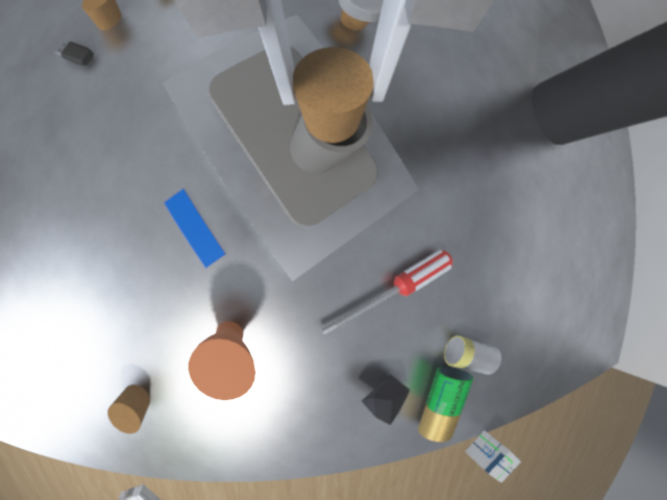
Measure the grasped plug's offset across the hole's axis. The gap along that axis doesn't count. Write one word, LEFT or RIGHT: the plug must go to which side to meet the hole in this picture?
RIGHT
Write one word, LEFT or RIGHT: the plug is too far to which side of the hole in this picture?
LEFT
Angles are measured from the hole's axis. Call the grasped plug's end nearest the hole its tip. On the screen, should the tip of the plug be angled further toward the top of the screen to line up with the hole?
Yes
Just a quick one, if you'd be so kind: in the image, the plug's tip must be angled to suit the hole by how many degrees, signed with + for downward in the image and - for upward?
-2.9°
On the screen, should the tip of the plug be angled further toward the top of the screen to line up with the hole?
Yes
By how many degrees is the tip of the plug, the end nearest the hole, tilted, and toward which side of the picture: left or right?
13.7° to the right
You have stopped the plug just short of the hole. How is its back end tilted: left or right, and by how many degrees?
Left, 13.7°
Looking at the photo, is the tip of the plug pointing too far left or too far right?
It's pointing too far right.
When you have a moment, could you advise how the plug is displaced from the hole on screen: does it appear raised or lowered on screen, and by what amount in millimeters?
Lowered, 1 mm
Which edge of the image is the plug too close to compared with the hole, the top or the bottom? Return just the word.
bottom
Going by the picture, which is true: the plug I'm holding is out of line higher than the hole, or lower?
lower
